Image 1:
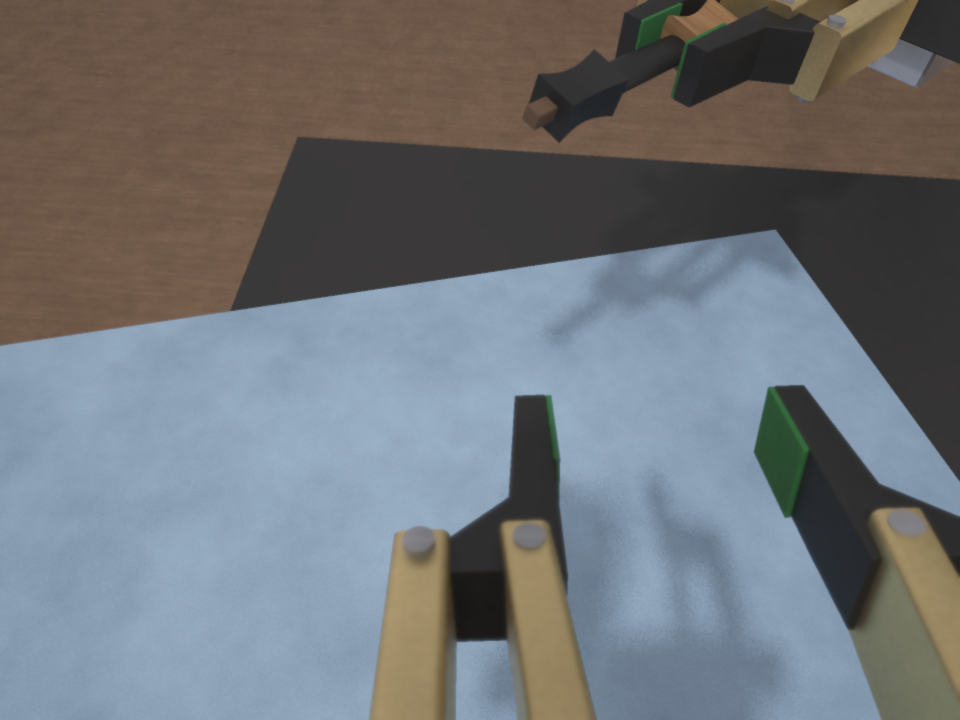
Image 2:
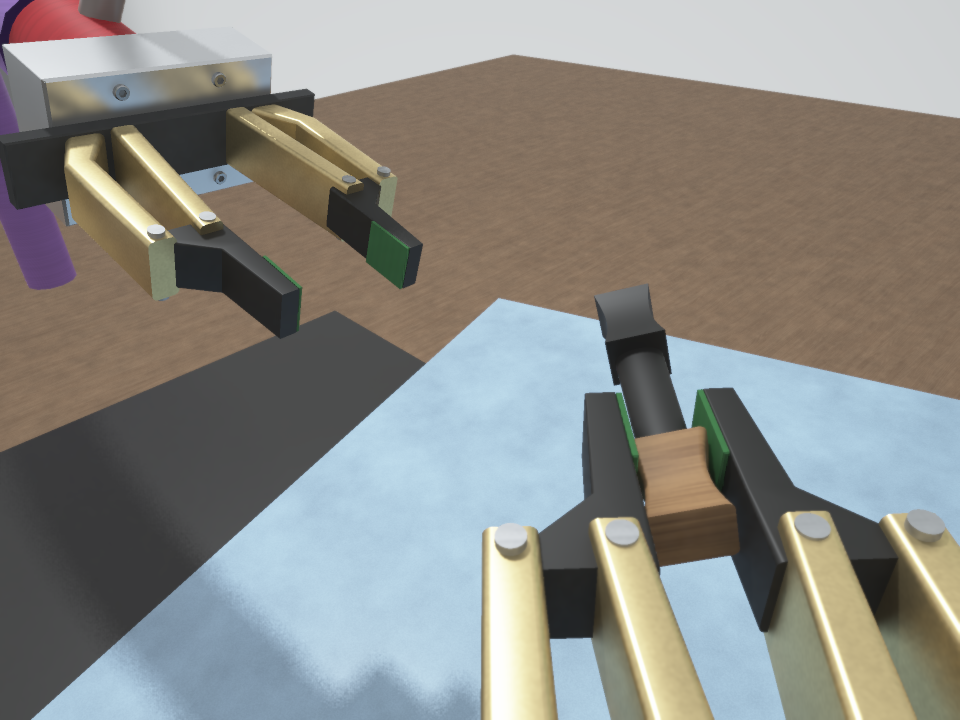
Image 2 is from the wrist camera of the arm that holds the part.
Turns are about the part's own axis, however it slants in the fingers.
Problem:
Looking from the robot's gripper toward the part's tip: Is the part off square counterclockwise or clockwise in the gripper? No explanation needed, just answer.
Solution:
Counterclockwise

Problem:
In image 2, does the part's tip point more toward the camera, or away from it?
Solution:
Away

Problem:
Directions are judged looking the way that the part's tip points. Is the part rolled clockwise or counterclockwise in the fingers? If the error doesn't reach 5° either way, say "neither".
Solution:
Counterclockwise
